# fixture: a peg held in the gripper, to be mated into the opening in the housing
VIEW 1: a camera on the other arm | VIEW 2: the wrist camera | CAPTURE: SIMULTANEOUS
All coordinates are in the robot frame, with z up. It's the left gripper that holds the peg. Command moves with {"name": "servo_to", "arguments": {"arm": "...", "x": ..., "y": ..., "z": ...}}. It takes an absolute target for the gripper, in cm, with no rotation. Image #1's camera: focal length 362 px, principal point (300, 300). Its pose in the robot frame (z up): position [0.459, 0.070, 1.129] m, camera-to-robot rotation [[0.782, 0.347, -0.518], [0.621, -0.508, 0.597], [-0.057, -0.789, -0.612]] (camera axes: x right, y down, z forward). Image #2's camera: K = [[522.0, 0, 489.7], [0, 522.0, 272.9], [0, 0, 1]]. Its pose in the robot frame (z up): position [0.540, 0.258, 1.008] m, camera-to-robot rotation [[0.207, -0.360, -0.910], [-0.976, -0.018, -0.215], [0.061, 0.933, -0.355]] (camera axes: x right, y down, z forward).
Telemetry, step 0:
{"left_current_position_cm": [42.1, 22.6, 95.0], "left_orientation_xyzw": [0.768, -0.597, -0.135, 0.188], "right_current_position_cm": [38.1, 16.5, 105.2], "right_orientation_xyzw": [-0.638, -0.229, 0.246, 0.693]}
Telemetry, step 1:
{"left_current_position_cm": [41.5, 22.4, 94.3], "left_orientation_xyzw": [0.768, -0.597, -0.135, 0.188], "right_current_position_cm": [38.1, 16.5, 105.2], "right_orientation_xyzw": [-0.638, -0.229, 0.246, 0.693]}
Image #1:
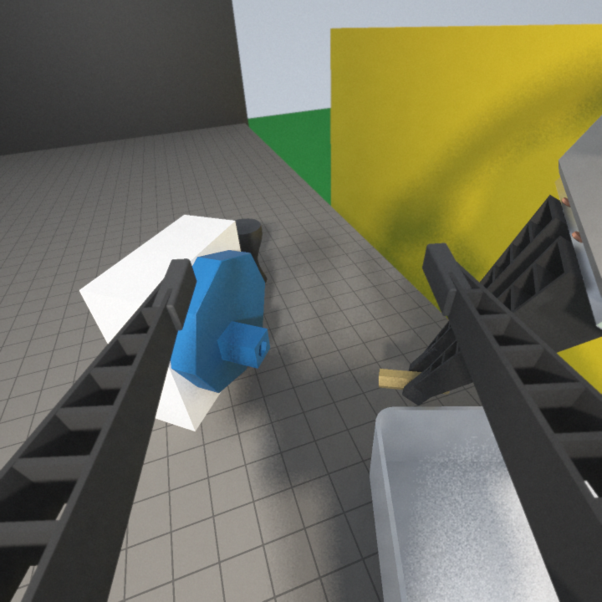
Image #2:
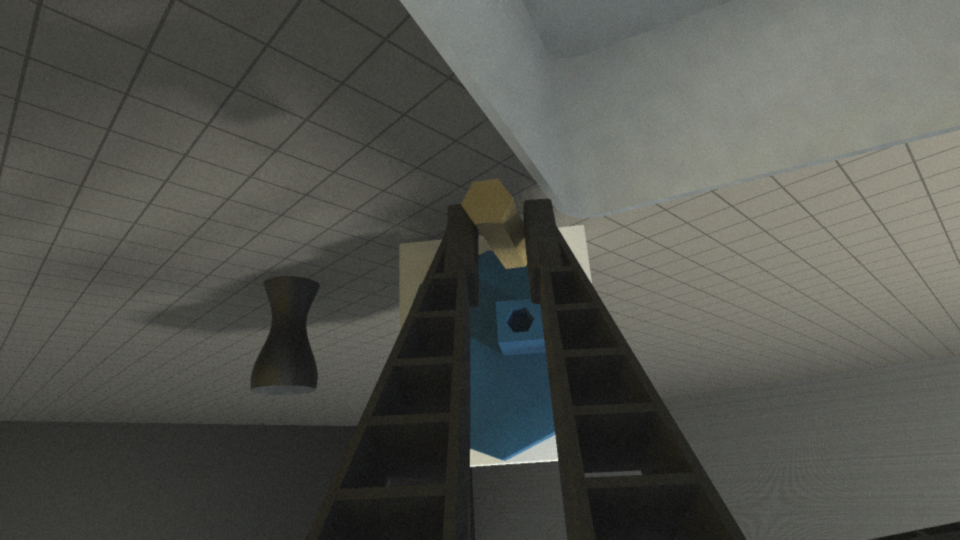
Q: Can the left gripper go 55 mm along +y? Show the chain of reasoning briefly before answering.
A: Now at [41.5, 22.4, 94.3]
Move by [0.0, 5.5, 0.0]
x: 41.5 + 0.0 = 41.5
y: 22.4 + 5.5 = 27.9
z: 94.3 + 0.0 = 94.3
Final answer: {"name": "servo_to", "arguments": {"arm": "left", "x": 41.5, "y": 27.9, "z": 94.3}}
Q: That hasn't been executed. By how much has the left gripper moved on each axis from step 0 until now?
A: [-0.6, -0.2, -0.7]
